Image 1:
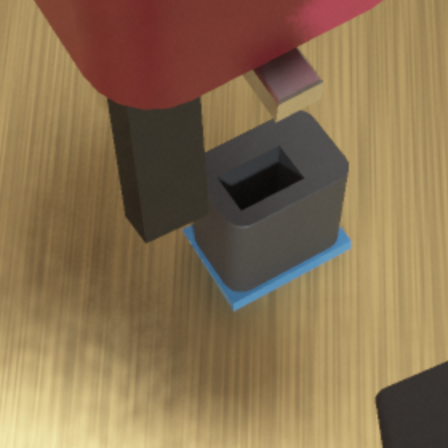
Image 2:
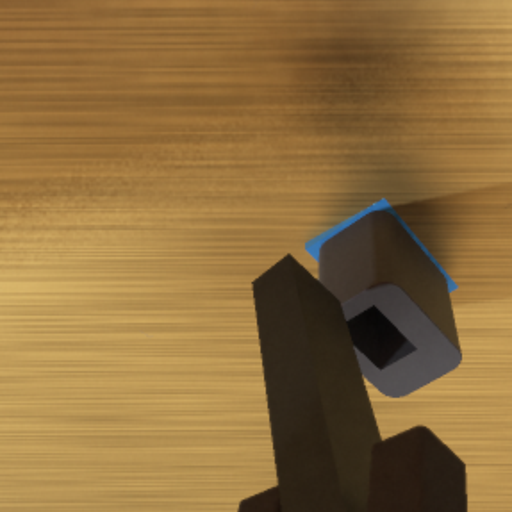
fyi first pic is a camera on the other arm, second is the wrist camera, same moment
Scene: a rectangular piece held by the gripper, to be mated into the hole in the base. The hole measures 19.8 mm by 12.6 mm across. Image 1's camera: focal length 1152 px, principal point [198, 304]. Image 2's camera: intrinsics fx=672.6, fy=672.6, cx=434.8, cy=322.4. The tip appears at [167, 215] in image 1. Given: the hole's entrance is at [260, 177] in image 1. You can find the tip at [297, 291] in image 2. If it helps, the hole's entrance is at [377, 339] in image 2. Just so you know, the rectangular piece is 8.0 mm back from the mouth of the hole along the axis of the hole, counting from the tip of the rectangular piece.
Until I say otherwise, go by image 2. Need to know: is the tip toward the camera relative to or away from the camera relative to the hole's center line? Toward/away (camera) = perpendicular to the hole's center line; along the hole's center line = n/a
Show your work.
Image 2: tip at [297, 291], hole at [377, 339]
Image 1: tip at [167, 215], hole at [260, 177]
Let g be the gap along the axis, d the offset away from image 2's camera, and s the offset to the right in image 2
s ≈ -19.8 mm
In image 2 it looks -12.2 mm out along the axis: 0.66 g + 0.75 d + 0.06 s = -12.2
In image 1 it looks -23.3 mm across the axis (right is positive): 1.0 d + 0.07 s = -23.3
Solving: g = 8.2 mm, d = -21.9 mm
=> toward

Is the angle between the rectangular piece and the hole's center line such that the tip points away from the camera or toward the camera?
away

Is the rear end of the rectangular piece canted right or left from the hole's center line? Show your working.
Tip at [297, 291]
50 mm back along its center line: [331, 448]
If it were straight, that would be at [283, 463]
The difference has a component of 47.9 px right
At about 5.74 px/mm, that's 47.9 / 5.74 = 8.3 mm
Its rear end leans asin(8.3 / 50) = 10° that way, so its tip points left
=> right
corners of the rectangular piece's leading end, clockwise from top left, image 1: [125, 216], [187, 187], [209, 214], [145, 243]
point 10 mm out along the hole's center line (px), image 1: [261, 155]
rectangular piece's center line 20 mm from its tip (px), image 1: [160, 158]
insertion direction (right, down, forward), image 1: [0.02, 0.47, 0.88]
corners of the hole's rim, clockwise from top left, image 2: [335, 328], [374, 304], [417, 349], [380, 370]
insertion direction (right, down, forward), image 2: [-0.11, -0.64, 0.76]
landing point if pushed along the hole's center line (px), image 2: [298, 271]
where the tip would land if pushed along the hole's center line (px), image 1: [168, 231]
